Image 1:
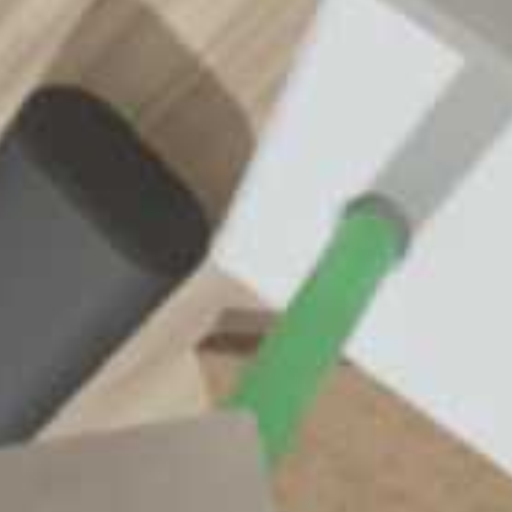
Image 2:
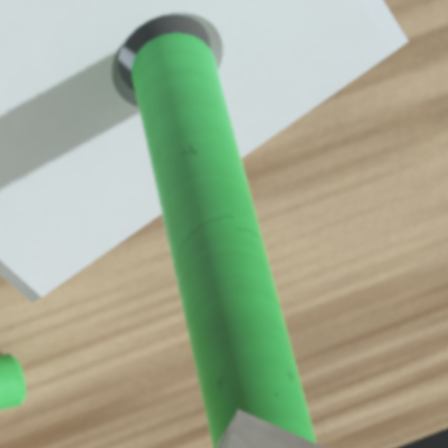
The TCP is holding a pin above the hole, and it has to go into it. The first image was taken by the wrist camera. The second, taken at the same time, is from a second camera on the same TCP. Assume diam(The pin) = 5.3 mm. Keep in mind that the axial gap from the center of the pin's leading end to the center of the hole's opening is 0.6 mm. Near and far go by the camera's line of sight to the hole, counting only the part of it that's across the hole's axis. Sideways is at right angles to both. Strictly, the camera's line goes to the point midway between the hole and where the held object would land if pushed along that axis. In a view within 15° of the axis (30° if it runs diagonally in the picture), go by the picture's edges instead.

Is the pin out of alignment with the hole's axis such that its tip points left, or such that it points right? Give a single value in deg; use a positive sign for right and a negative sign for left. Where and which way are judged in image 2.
9
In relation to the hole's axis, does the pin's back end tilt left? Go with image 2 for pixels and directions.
Yes
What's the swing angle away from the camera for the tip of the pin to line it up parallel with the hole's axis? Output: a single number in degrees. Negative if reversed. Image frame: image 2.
-8
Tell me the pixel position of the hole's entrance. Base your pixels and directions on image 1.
(371, 233)
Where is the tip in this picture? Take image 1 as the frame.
(369, 239)
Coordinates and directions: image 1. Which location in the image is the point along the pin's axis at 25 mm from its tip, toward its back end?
(266, 407)
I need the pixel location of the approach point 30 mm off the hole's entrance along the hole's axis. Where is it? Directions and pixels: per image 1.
(167, 438)
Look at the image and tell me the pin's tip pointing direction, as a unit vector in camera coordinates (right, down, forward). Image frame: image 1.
[0.36, -0.61, 0.71]
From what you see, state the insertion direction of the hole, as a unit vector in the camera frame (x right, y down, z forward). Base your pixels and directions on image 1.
[0.53, -0.60, 0.61]
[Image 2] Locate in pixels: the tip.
(172, 64)
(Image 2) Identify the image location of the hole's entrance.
(167, 62)
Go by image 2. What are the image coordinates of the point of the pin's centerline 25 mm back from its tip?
(239, 340)
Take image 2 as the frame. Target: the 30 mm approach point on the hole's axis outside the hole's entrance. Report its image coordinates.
(346, 409)
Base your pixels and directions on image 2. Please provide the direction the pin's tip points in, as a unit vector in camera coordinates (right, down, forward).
[-0.21, -0.78, 0.59]
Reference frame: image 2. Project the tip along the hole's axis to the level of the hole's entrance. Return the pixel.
(169, 58)
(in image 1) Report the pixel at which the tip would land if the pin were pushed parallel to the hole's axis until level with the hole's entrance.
(372, 236)
